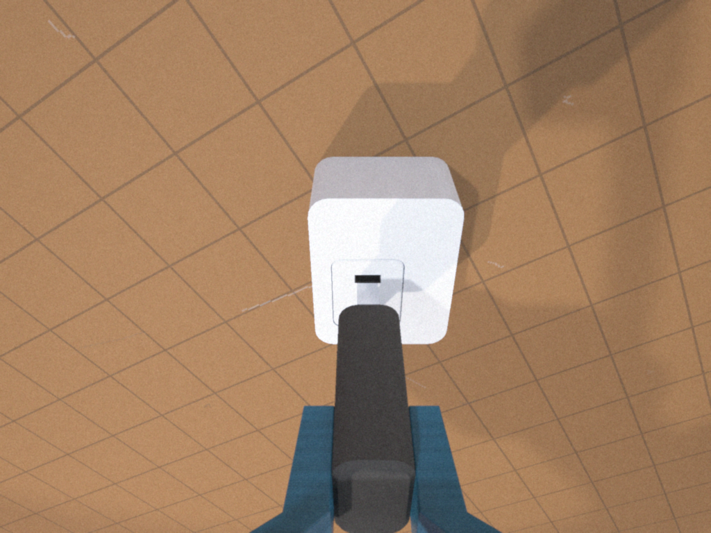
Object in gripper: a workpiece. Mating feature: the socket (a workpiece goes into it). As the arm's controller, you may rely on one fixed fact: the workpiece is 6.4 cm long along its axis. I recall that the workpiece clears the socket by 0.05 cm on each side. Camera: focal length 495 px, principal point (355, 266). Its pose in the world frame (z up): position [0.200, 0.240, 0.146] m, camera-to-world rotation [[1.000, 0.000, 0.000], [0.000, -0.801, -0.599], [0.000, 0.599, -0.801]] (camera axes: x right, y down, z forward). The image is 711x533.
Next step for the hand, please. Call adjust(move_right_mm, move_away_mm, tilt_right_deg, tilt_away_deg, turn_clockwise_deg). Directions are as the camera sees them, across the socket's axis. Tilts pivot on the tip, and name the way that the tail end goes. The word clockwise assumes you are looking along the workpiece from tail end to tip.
adjust(0.1, -0.3, 0, 0, 0)
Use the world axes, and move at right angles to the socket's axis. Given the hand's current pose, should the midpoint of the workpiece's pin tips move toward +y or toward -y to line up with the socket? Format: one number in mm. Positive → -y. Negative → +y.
-0.3
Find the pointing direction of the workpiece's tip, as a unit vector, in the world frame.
[0.00, 0.00, -1.00]
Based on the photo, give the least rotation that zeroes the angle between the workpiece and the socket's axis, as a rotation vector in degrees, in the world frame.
[0, 0, 0]
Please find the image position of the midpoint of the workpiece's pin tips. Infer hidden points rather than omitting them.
(367, 300)
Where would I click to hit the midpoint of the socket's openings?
(367, 295)
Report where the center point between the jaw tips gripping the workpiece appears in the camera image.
(370, 428)
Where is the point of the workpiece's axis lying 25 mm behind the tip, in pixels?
(368, 361)
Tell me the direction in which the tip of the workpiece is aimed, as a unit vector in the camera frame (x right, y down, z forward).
[0.00, -0.60, 0.80]
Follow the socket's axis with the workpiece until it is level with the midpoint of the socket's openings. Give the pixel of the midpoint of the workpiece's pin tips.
(366, 295)
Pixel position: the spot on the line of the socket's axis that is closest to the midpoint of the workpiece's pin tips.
(367, 299)
